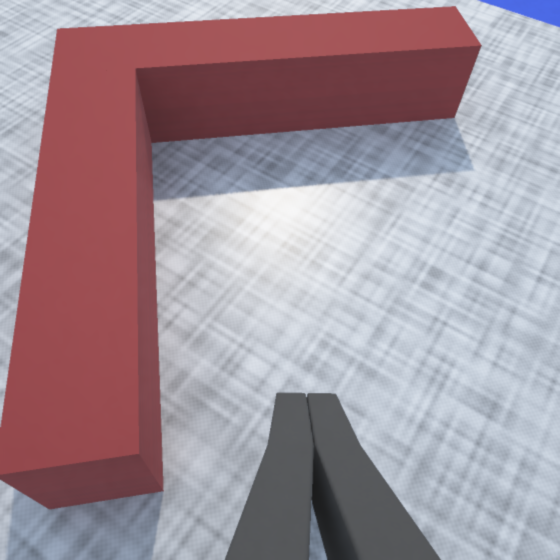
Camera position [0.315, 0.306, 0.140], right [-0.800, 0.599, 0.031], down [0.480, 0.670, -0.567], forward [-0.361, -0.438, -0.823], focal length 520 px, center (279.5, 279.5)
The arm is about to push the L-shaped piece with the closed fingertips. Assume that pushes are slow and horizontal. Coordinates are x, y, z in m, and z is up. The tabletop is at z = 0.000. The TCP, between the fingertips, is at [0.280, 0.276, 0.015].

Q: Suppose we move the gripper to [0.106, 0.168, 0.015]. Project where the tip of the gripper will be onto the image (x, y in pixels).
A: [455, 15]

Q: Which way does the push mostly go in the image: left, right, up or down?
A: up

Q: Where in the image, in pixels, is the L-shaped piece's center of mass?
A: [203, 145]

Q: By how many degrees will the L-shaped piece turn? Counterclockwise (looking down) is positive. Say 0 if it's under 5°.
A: 15

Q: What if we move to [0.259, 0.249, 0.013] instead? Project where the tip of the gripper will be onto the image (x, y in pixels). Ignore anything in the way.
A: [302, 304]
